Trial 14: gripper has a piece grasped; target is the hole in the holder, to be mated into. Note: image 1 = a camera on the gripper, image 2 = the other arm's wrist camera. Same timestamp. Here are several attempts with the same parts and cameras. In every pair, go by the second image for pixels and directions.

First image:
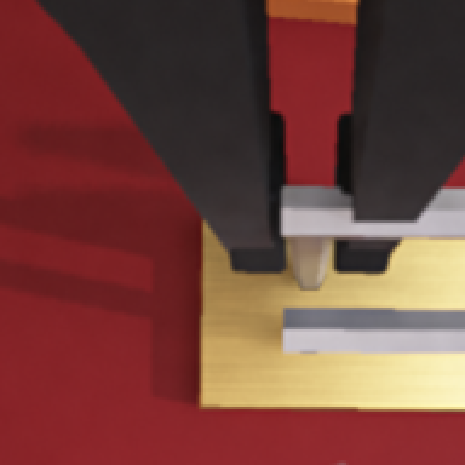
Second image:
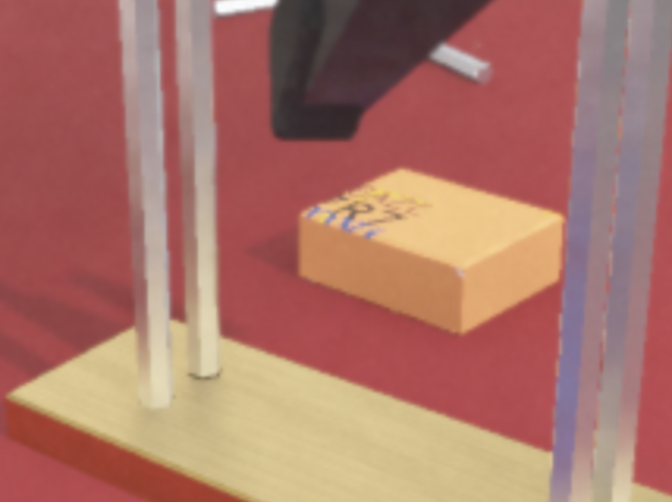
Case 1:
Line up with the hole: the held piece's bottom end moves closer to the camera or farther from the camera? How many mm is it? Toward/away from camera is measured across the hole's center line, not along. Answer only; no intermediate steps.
0.0 mm

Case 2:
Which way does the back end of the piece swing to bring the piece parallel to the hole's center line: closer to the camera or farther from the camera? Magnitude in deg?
0°
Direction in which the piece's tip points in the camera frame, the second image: [0.05, 0.91, 0.40]

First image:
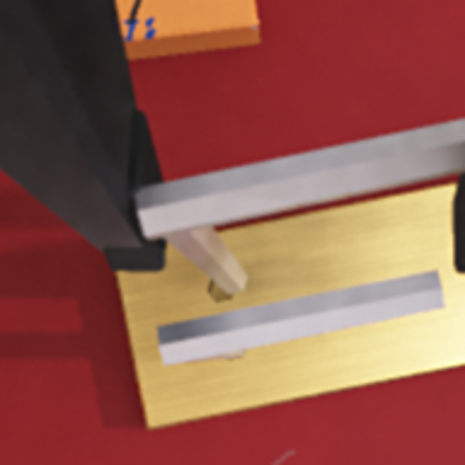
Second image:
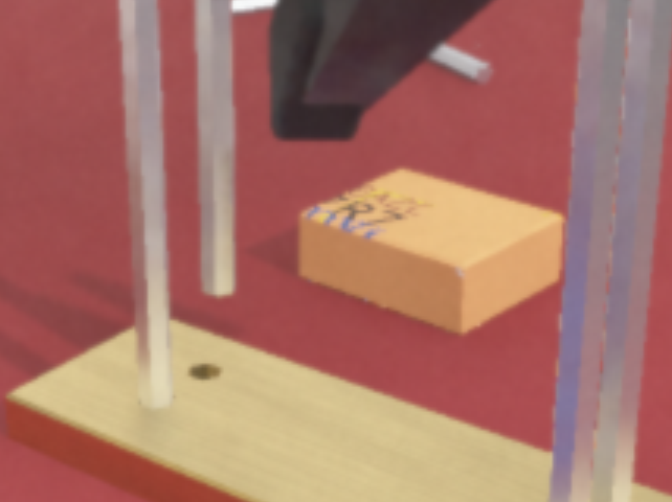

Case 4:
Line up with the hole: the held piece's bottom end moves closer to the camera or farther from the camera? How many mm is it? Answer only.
1.9 mm farther

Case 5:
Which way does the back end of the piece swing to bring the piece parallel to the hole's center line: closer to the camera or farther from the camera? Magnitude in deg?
0°
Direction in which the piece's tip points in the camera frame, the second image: [0.04, 0.92, 0.40]

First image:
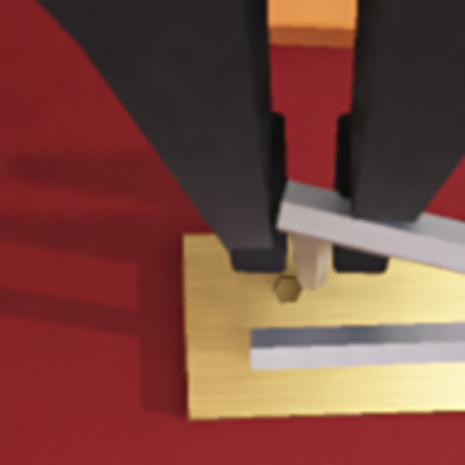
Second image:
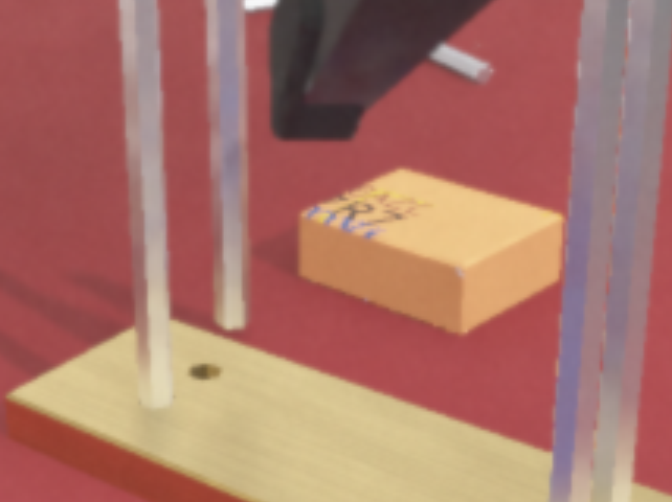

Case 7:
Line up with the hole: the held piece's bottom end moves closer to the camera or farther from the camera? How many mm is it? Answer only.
1.5 mm farther

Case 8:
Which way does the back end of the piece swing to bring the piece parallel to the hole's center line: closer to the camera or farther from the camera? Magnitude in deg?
0°
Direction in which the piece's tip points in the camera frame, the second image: [0.05, 0.92, 0.40]

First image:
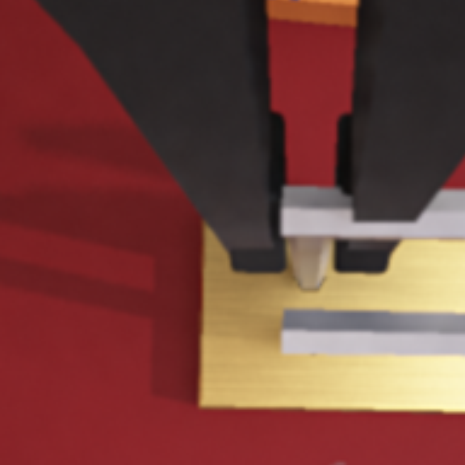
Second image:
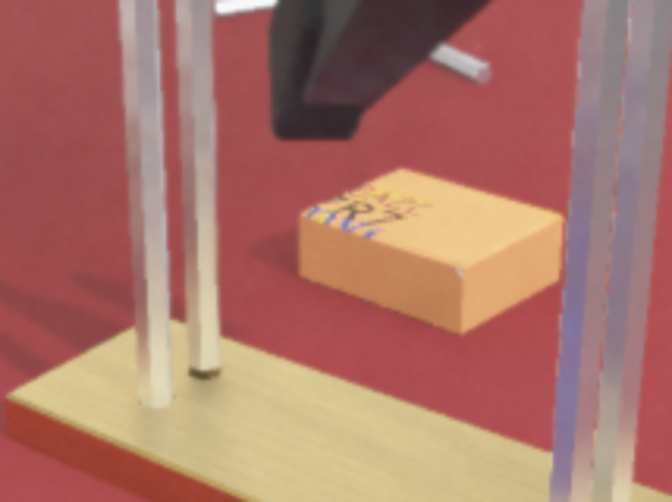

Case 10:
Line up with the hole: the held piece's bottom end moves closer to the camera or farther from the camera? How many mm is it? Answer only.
0.1 mm closer

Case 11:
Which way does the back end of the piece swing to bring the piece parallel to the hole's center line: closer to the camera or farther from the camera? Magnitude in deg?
0°
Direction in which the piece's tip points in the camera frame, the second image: [0.05, 0.91, 0.40]
